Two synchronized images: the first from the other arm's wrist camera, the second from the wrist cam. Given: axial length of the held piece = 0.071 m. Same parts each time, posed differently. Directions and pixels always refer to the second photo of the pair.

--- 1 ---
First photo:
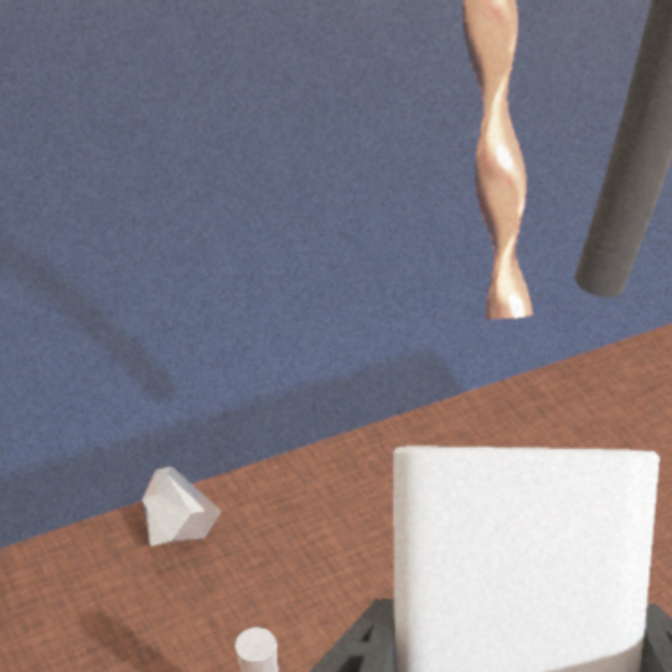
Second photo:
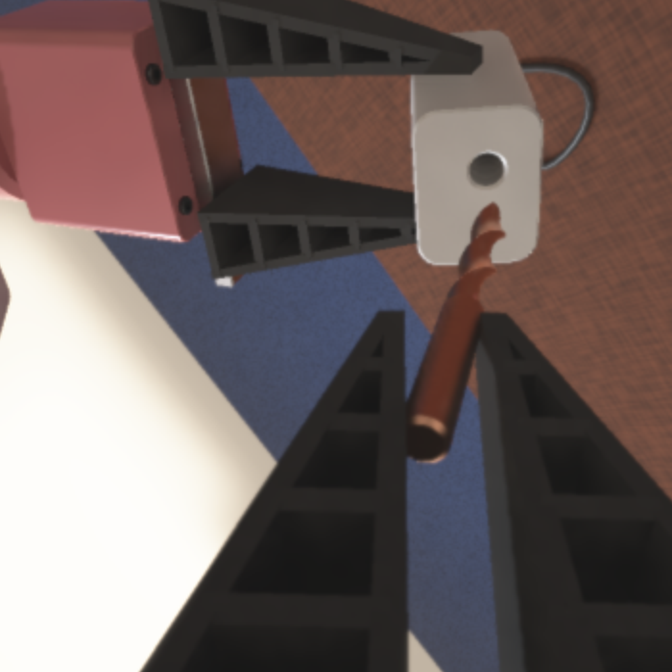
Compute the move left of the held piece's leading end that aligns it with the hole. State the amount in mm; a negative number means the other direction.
-1
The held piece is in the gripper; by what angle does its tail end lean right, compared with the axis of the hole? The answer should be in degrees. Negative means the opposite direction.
-10
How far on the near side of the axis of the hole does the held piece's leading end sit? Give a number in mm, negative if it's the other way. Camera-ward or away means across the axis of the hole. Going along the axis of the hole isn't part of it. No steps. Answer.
-2
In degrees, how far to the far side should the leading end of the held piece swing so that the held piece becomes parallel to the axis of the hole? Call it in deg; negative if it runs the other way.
-9
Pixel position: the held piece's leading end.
x=493, y=218
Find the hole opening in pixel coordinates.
x=486, y=171
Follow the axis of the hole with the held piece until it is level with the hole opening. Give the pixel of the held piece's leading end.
x=485, y=180
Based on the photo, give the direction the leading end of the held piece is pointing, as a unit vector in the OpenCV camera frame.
[0.23, -0.50, 0.83]
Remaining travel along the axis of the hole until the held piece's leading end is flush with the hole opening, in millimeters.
17 mm

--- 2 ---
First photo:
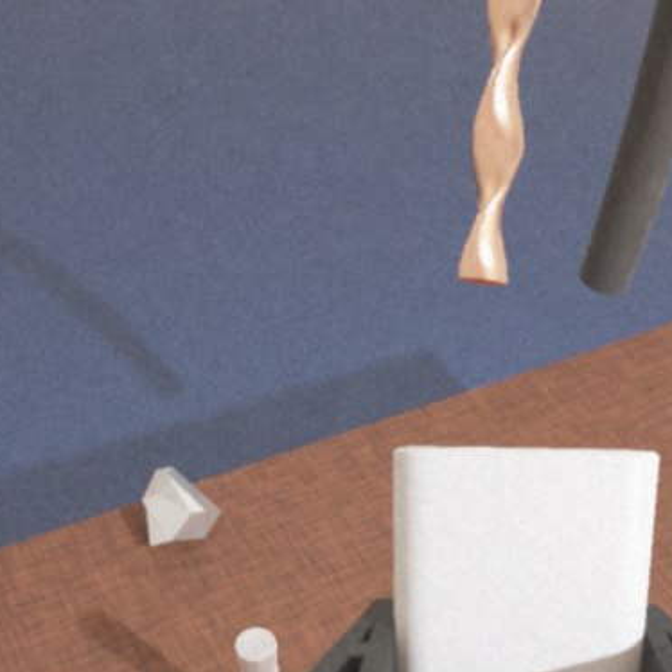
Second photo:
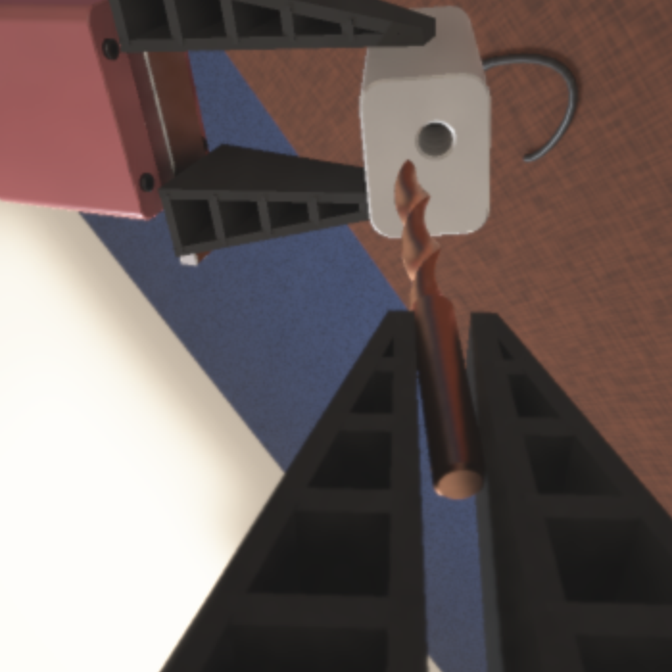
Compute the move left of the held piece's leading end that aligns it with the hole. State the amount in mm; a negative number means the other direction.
-5
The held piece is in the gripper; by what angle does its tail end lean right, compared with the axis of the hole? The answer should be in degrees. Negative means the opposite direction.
+4
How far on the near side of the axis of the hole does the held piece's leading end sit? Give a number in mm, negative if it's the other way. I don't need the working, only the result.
+2
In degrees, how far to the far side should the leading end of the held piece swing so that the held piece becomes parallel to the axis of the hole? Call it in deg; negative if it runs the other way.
+6
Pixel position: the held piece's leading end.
x=408, y=175
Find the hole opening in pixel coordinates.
x=435, y=140
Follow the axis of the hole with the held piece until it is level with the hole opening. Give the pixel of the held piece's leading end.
x=408, y=134
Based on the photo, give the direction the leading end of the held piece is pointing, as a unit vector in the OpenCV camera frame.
[-0.05, -0.67, 0.74]
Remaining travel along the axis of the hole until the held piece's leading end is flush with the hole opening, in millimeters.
21 mm

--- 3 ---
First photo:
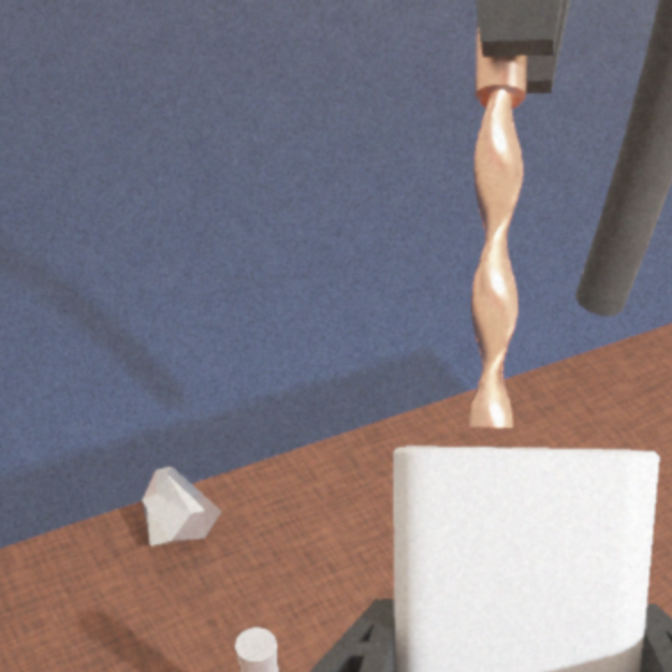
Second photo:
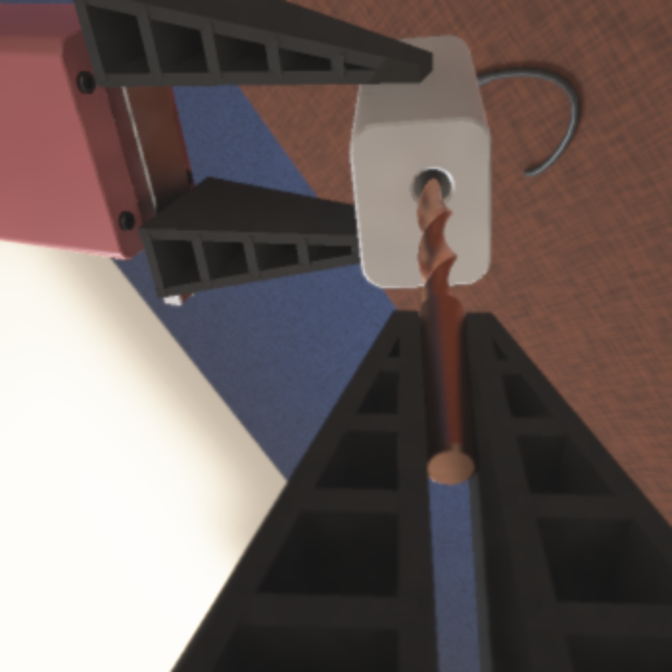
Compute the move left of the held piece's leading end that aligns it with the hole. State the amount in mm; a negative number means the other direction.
0
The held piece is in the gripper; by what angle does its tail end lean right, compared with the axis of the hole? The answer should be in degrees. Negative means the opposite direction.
0
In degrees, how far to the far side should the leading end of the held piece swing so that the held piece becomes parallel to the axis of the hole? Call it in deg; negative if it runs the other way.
0
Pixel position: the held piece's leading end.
x=433, y=194
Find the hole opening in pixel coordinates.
x=432, y=188
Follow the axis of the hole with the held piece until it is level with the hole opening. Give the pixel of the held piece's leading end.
x=433, y=188
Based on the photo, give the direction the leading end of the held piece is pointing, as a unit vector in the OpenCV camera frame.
[0.03, -0.60, 0.80]
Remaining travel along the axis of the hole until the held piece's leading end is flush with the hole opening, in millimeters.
3 mm

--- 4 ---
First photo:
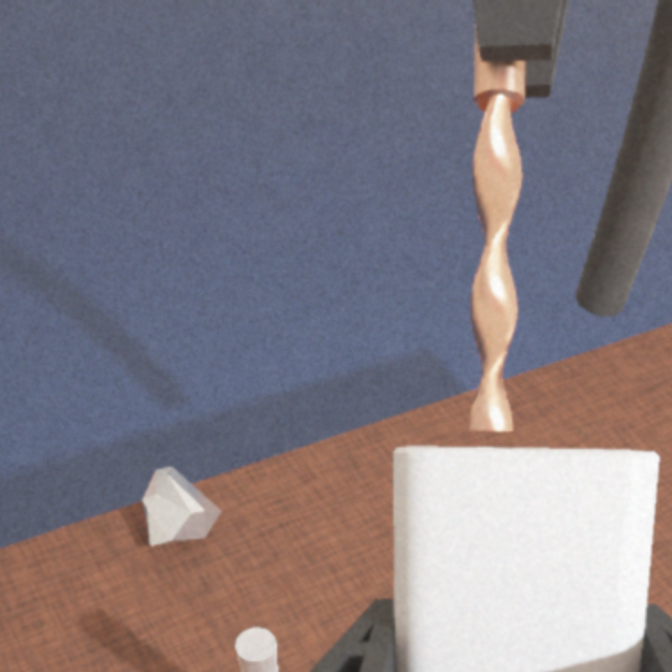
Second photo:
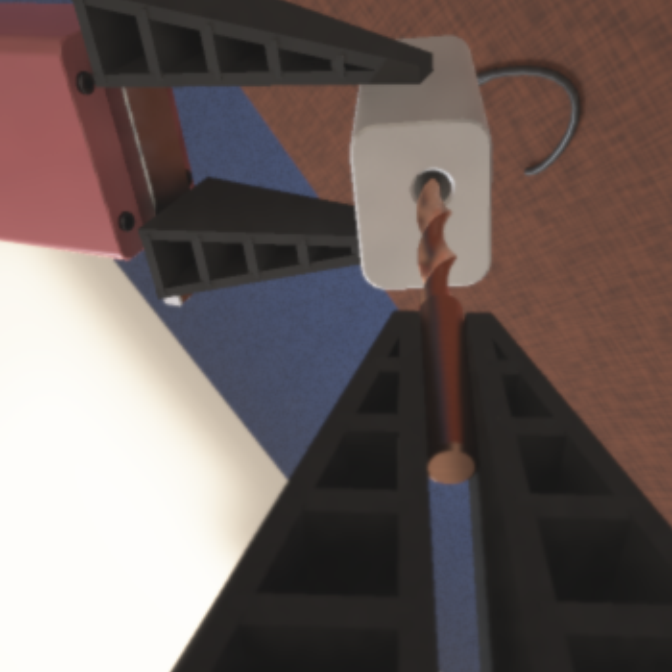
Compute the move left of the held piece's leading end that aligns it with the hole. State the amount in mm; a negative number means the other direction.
0
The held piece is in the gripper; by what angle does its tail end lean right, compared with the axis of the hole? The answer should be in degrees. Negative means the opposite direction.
0
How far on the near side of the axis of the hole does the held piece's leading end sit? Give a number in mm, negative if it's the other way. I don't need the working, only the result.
0
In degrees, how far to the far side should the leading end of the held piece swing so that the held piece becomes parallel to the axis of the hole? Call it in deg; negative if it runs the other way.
0
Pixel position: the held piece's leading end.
x=432, y=195
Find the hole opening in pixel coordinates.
x=432, y=189
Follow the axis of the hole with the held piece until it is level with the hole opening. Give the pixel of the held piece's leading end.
x=432, y=189
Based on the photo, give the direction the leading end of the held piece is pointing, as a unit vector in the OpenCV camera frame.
[0.03, -0.60, 0.80]
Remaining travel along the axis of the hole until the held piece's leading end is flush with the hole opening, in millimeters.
2 mm

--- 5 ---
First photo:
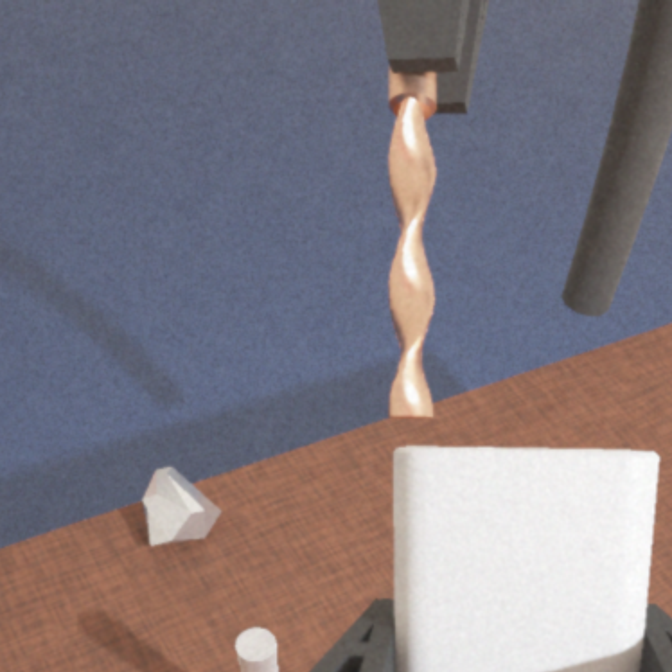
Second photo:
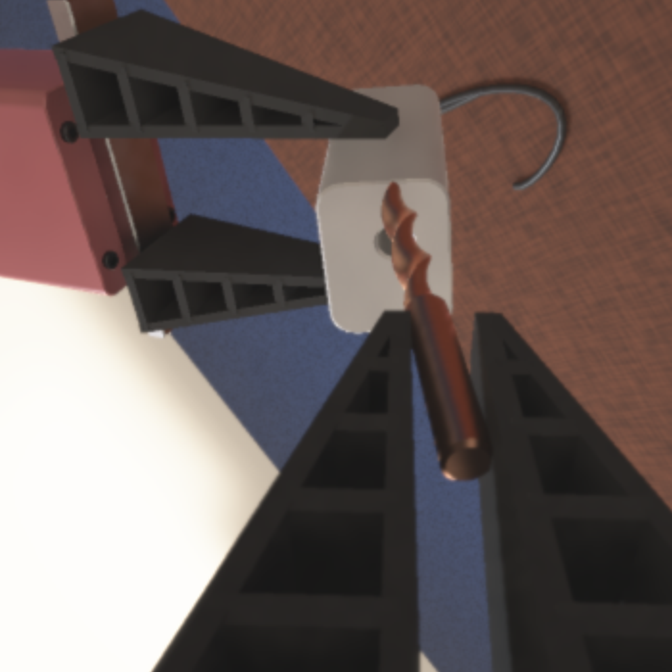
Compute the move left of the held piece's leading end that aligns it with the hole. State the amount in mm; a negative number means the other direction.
0
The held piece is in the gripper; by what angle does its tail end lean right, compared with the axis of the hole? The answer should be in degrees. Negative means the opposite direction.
+7
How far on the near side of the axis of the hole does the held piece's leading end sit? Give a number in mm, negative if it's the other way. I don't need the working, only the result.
+11
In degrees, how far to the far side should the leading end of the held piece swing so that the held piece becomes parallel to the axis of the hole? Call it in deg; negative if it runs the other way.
-1
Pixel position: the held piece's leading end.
x=394, y=197
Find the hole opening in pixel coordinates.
x=395, y=242
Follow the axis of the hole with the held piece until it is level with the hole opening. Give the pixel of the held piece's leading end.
x=394, y=188
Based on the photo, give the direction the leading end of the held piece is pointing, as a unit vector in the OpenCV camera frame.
[-0.10, -0.59, 0.80]
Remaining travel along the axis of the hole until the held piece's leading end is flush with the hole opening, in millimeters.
4 mm

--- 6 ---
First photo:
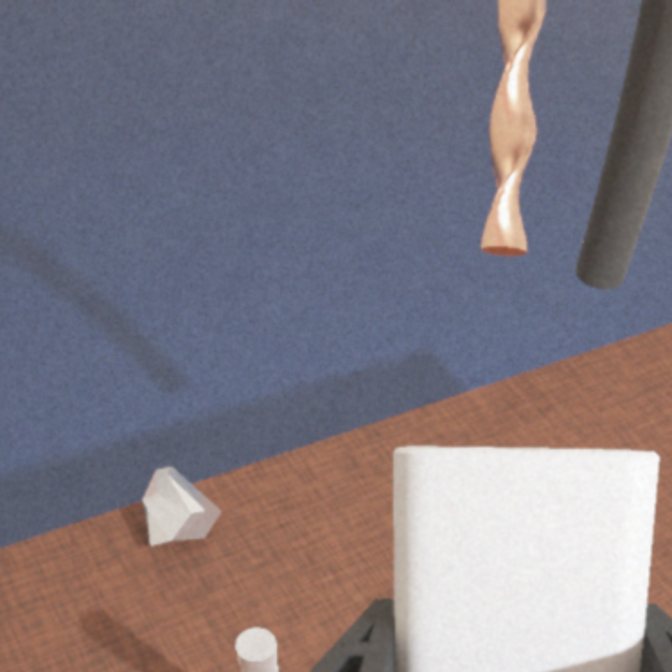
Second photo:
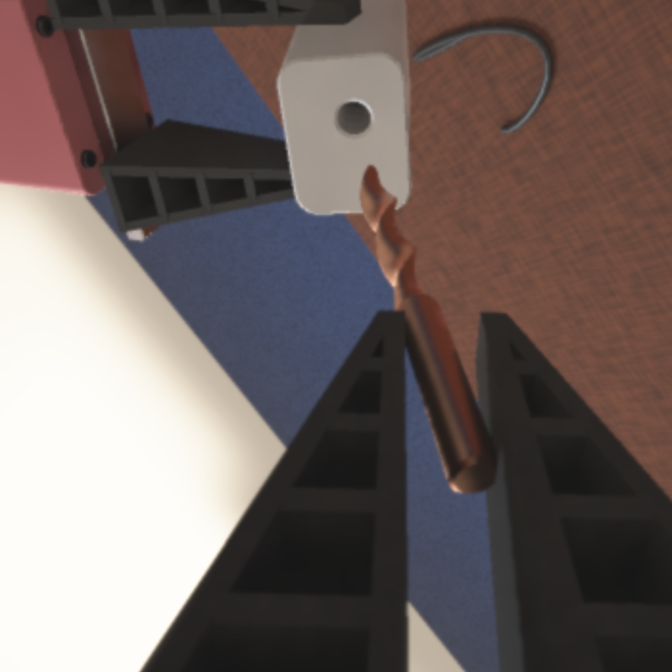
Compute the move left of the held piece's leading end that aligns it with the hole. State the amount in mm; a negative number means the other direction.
+5
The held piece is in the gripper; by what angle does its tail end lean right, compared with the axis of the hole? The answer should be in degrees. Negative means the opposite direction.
+12
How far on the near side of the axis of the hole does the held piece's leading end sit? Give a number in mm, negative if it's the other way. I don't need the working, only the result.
0
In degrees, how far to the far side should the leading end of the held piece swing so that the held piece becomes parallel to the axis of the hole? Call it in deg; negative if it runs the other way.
+1
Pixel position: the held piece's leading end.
x=371, y=180
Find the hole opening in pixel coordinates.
x=353, y=119
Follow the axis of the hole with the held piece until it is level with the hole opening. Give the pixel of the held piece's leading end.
x=375, y=124
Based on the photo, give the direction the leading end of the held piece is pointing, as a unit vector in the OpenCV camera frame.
[-0.17, -0.65, 0.74]
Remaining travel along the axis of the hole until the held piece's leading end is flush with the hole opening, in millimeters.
26 mm
